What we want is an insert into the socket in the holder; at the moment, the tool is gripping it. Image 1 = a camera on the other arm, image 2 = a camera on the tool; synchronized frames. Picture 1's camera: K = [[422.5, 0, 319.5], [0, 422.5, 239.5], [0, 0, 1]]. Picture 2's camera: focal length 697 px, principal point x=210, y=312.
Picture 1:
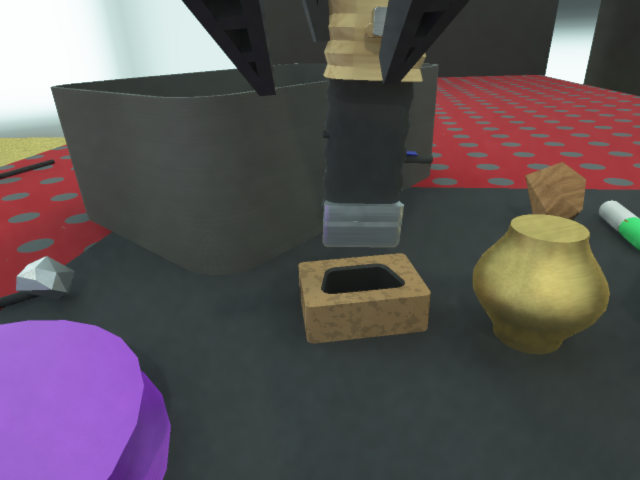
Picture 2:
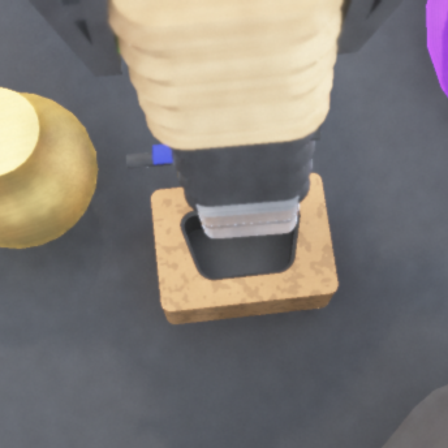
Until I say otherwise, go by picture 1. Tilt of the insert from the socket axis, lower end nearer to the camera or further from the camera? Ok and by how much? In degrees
1° nearer

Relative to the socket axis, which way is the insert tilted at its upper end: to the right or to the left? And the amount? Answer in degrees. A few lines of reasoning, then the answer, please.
Lower end at x=358, y=238
50 mm back along its center line: x=371, y=81
If it were straight, that would be at x=358, y=81
The difference has a component of 12.4 px to the right
At about 3.48 px/mm, that's 12.4 / 3.48 = 3.6 mm
Its upper end leans asin(3.6 / 50) = 4° that way, so its lower end points to the left
So: 4° right

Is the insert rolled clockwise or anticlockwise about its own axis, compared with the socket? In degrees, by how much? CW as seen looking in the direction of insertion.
3° clockwise

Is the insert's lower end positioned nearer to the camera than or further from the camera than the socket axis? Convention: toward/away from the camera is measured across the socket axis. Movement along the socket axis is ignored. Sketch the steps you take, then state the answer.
Picture 1: lower end at x=358, y=238, socket at x=360, y=277
Picture 2: lower end at x=248, y=207, socket at x=242, y=240
Let g be the gap along the axis, d the offset away from picture 1's camera, and s the offset to the right in picture 1
s ≈ -0.7 mm
In picture 1 it looks 13.1 mm out along the axis: 0.86 g + 0.51 d = 13.1
In picture 2 it looks 7.4 mm out along the axis: 0.33 g - 0.95 d + 0.02 s = 7.4
Solving: g = 16.5 mm, d = -2.1 mm
So: nearer
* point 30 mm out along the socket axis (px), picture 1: x=360, y=198
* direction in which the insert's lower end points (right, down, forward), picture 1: [-0.04, 0.91, 0.42]
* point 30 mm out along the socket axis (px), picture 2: x=246, y=191
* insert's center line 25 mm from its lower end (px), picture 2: x=243, y=157
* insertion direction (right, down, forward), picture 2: [0.02, 0.23, 0.97]
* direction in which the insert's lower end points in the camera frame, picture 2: [0.09, 0.22, 0.97]
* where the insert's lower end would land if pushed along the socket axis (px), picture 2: x=246, y=232
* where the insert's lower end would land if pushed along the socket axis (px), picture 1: x=358, y=280
